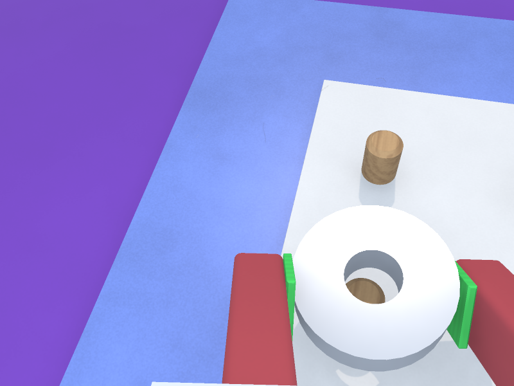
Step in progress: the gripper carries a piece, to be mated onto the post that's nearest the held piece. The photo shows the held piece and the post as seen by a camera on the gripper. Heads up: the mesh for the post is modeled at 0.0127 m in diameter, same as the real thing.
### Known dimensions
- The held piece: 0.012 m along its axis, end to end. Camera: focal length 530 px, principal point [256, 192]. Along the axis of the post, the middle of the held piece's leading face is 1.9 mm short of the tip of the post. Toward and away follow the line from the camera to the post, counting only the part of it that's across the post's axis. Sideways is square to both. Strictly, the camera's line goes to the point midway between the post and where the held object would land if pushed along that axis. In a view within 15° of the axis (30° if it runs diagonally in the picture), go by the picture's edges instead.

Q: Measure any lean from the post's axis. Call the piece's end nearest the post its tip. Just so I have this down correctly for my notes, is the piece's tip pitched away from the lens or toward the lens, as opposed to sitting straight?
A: Away

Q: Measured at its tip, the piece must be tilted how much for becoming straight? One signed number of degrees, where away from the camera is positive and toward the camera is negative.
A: -3°

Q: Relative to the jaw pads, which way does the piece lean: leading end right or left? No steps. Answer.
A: right

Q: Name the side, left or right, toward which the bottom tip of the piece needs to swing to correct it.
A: left

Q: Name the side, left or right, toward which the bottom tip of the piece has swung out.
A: right
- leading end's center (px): [370, 292]
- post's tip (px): [363, 295]
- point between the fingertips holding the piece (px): [365, 284]
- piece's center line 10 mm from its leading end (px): [372, 278]
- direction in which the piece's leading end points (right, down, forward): [0.12, 0.53, 0.84]
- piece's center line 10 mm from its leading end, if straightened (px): [375, 277]
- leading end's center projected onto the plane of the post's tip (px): [369, 295]
